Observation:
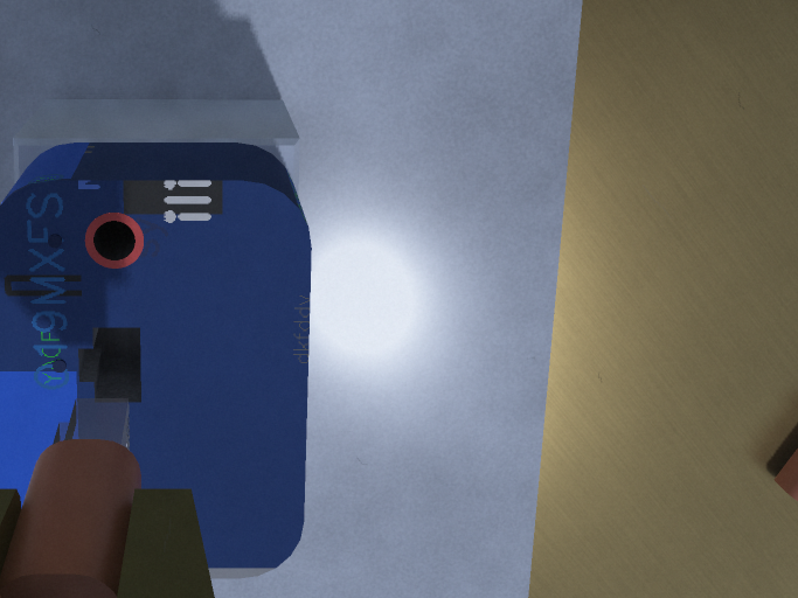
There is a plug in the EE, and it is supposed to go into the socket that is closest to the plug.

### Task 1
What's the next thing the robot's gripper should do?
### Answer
It's lined up and straight, so guide it straight in.
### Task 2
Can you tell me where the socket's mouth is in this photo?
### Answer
(117, 365)
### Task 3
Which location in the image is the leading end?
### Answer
(103, 438)
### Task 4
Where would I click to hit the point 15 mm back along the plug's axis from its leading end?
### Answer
(89, 509)
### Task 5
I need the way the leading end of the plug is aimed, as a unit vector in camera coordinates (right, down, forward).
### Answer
[0.00, -0.23, 0.97]
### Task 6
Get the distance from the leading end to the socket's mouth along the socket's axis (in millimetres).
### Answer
20
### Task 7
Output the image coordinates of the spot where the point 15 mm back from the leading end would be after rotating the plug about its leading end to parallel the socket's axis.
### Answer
(89, 509)
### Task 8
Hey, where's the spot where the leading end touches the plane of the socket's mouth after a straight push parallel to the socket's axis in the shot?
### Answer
(117, 366)
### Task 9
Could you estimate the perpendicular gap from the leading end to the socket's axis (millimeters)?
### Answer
0
